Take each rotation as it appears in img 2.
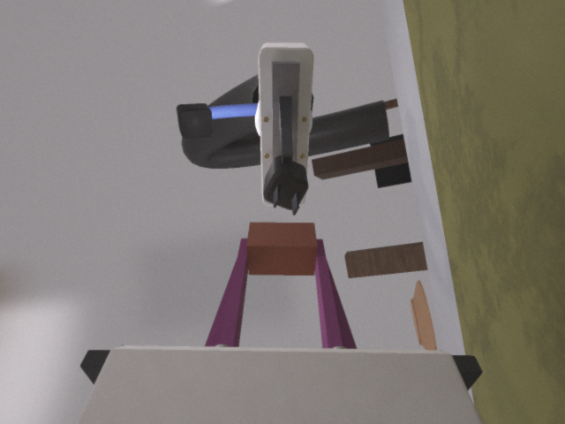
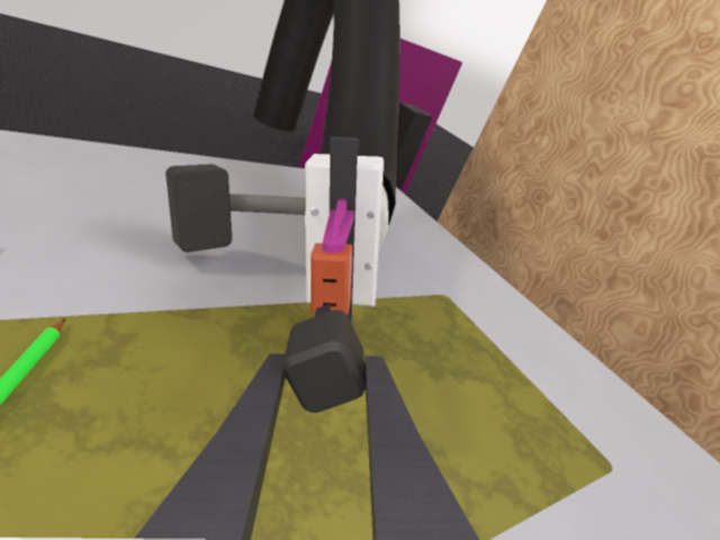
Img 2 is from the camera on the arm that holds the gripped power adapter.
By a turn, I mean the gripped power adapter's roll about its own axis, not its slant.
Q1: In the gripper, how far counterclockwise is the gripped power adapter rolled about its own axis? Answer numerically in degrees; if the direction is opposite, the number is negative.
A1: 24

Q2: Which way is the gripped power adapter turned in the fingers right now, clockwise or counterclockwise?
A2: Counterclockwise
